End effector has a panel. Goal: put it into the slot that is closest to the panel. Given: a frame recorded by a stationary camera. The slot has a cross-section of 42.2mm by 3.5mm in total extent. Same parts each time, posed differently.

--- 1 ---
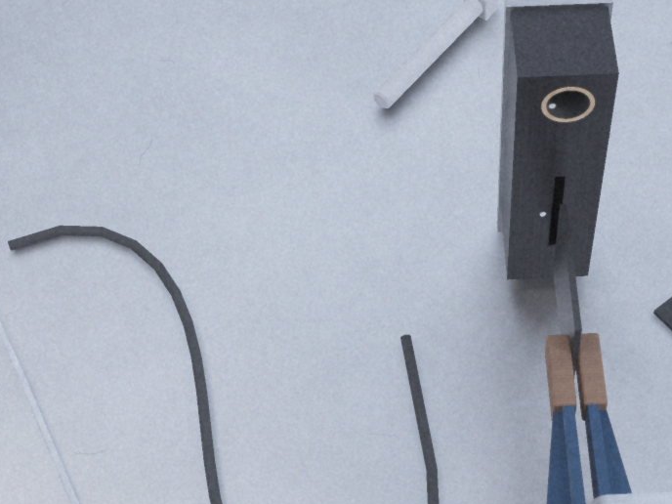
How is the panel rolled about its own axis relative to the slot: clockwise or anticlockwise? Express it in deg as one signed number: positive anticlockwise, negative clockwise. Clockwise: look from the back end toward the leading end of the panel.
0.0

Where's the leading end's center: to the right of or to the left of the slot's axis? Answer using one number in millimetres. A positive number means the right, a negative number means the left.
0.0

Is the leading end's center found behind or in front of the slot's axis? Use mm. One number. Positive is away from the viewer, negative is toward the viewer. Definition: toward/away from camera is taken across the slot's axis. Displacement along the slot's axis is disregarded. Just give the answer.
0.0

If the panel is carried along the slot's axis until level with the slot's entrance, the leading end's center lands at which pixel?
(556, 213)

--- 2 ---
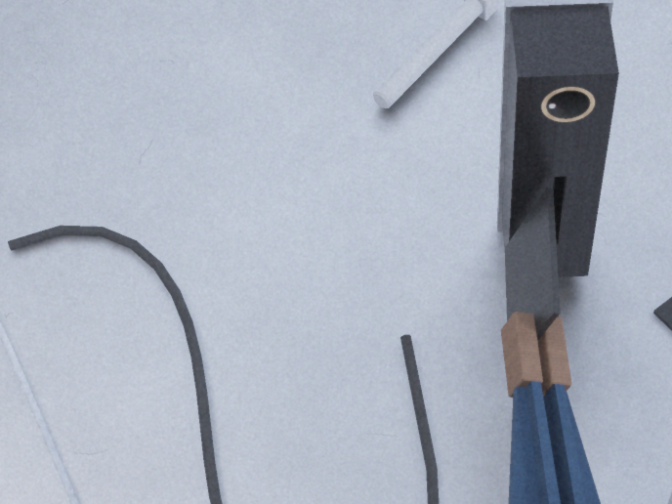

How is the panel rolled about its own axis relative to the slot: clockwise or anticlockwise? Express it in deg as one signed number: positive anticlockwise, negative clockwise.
-19.0

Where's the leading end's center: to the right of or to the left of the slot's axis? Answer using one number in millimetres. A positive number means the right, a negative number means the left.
-10.4

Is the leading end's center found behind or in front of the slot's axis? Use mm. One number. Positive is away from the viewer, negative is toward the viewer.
-1.9

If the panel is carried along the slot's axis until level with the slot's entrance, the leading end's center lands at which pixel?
(527, 213)

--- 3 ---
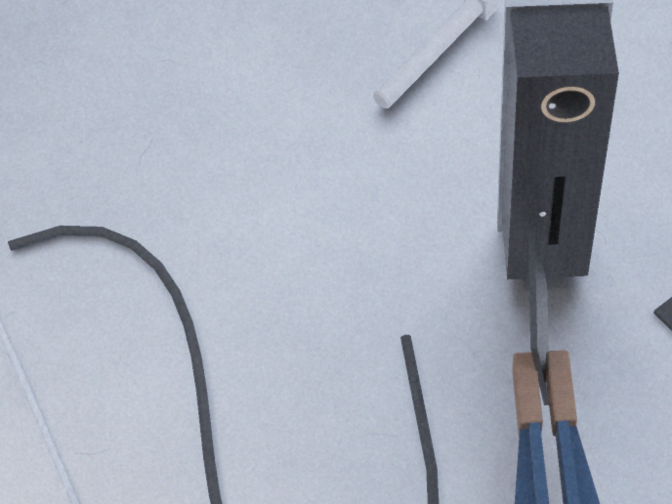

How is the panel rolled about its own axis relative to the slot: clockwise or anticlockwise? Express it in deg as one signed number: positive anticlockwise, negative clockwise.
9.0

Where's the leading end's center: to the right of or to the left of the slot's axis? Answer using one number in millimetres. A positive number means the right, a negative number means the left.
-8.3

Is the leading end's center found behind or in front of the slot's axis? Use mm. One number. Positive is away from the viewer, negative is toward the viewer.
8.7

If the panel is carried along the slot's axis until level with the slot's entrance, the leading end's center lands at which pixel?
(535, 229)

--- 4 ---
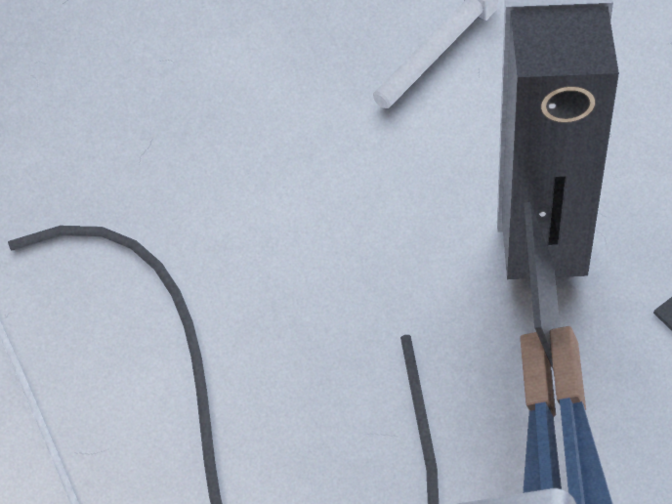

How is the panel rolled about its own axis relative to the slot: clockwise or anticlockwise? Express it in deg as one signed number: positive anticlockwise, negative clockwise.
14.6

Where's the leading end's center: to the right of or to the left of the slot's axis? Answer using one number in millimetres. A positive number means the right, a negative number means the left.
-6.9

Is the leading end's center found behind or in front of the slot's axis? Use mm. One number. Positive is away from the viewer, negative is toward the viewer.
0.4

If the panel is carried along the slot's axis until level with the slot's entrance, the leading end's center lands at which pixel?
(537, 215)

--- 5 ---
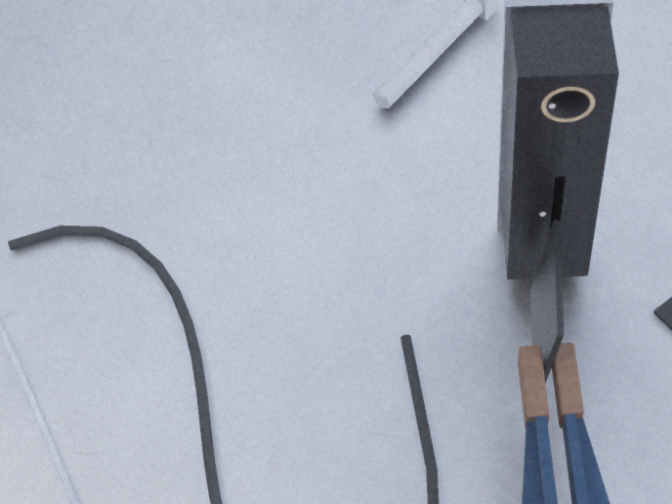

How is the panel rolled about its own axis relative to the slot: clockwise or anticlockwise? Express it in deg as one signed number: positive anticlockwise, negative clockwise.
-9.1

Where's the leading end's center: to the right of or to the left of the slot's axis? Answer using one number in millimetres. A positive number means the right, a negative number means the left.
-5.9

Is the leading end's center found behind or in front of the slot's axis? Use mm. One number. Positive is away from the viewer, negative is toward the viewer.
15.7

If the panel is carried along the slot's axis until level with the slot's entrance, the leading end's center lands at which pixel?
(543, 239)

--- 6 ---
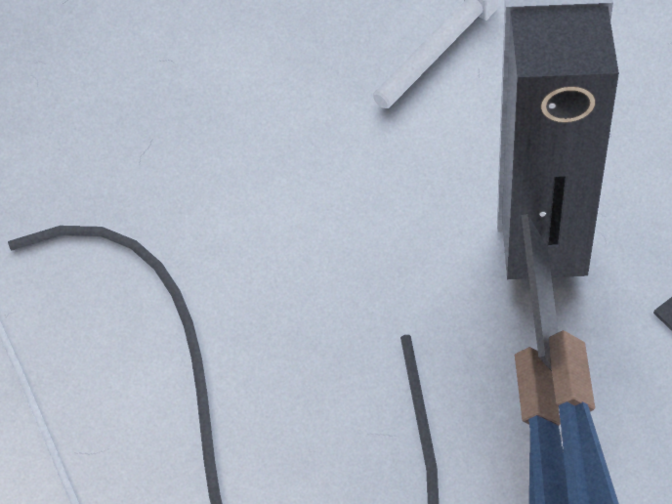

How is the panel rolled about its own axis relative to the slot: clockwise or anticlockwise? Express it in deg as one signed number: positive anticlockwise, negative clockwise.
14.2

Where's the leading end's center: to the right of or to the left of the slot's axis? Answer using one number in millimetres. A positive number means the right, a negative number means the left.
-8.4

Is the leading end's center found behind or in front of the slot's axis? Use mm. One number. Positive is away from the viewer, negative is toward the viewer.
-2.3

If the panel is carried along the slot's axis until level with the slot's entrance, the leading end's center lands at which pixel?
(532, 211)

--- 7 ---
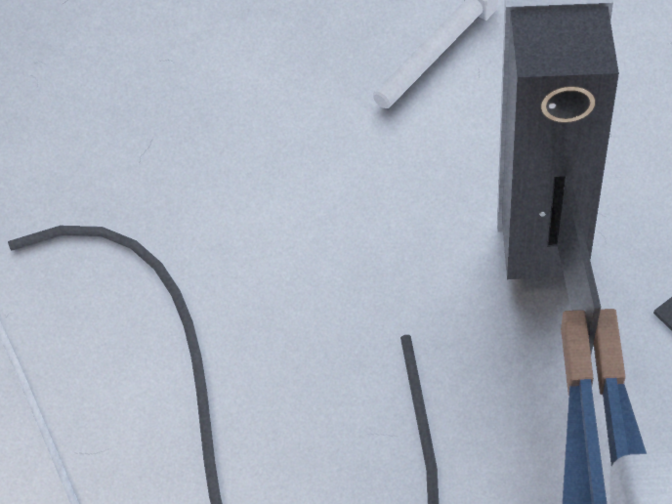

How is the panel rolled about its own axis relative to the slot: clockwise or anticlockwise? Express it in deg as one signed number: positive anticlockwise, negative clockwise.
0.0

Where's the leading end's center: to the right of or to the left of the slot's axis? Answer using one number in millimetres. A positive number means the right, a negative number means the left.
2.5

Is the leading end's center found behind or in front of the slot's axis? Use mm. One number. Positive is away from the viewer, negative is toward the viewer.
-2.1

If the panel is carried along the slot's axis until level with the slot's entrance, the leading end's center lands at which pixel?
(563, 208)

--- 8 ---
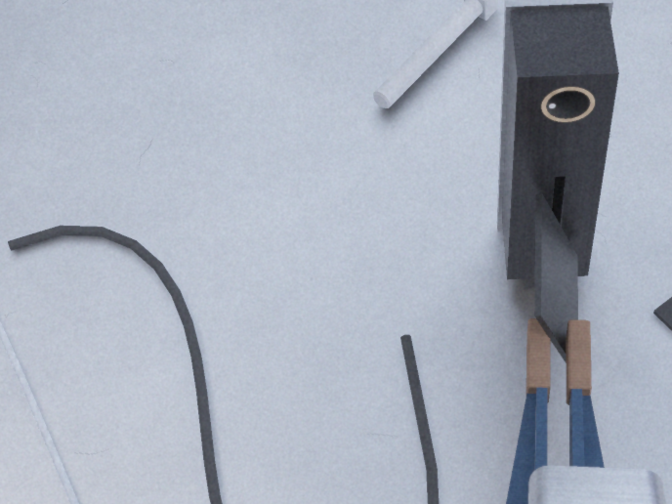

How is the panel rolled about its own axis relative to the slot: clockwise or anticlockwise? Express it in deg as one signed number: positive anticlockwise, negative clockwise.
21.6

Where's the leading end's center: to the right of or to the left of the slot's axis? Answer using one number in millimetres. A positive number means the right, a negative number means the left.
-0.3

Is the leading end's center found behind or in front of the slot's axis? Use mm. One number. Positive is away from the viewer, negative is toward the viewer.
3.5

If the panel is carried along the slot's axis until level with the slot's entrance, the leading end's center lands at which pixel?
(556, 218)
